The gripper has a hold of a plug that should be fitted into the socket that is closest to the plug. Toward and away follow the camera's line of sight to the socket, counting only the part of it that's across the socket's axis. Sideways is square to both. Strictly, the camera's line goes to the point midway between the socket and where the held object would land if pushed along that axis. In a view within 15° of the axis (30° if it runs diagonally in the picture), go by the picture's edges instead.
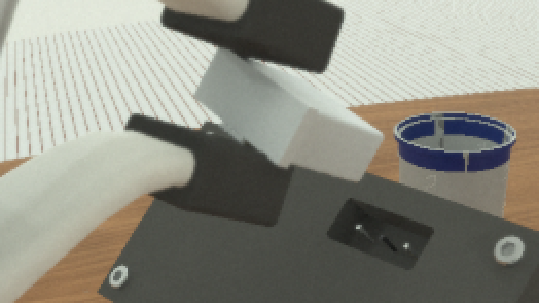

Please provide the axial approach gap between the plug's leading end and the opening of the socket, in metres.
0.0305
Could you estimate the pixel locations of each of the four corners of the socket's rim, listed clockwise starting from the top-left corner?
[348, 196], [436, 228], [410, 271], [324, 236]
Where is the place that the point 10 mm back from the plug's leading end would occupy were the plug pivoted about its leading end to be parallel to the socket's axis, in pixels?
[297, 92]
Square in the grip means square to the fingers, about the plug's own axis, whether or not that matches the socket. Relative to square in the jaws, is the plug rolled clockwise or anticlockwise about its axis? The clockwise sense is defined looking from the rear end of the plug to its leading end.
Clockwise
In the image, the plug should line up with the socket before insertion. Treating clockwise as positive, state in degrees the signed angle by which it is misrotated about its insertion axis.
+14.6°
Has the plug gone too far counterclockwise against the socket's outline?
No
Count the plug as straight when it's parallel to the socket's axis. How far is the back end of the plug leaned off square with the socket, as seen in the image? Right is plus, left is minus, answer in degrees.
-19.5°
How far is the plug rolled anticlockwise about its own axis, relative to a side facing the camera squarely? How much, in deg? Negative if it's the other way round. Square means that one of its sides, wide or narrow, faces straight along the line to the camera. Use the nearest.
-12.7
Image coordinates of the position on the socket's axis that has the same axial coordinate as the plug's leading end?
[293, 143]
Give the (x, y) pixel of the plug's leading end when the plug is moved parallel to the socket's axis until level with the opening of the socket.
[410, 221]
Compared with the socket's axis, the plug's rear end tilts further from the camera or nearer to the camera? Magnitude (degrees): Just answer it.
8.3 degrees nearer
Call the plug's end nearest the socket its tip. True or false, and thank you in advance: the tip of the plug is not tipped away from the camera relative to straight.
False
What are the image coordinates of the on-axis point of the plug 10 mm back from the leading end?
[287, 114]
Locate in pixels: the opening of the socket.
[378, 232]
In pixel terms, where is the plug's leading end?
[330, 129]
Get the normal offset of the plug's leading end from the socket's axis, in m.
0.0066
